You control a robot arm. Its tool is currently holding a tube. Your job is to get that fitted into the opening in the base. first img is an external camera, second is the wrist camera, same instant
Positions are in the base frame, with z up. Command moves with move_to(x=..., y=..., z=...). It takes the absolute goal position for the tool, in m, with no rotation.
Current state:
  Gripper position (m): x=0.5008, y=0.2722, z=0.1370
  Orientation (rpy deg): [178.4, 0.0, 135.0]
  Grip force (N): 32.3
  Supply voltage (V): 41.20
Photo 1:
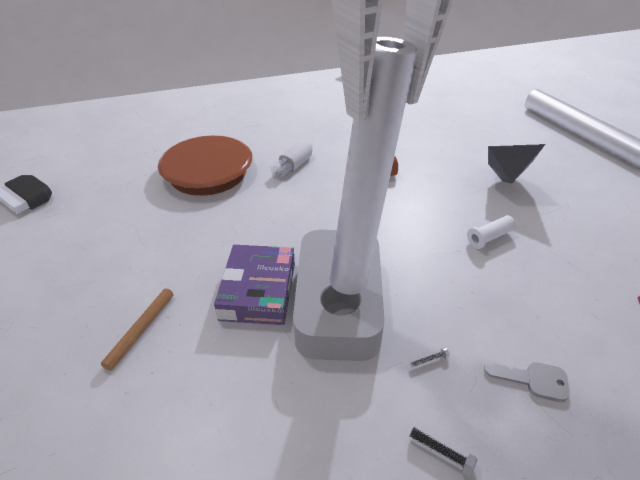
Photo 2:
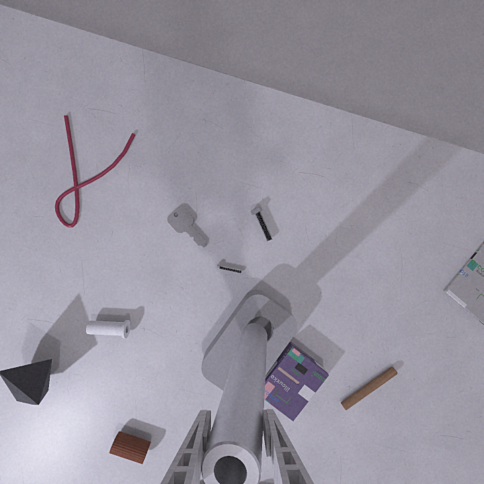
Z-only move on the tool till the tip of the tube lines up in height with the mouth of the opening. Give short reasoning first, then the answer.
Now at x=0.5008, y=0.2722, z=0.1370
Move by x=0.0000, y=0.0000, z=-0.0109
x: 0.5008 + 0.0000 = 0.5008
y: 0.2722 + 0.0000 = 0.2722
z: 0.1370 - 0.0109 = 0.1261
Answer: move_to(x=0.5008, y=0.2722, z=0.1261)
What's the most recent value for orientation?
[178.4, 0.0, 135.0]
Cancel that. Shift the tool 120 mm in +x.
move_to(x=0.6208, y=0.2722, z=0.1370)
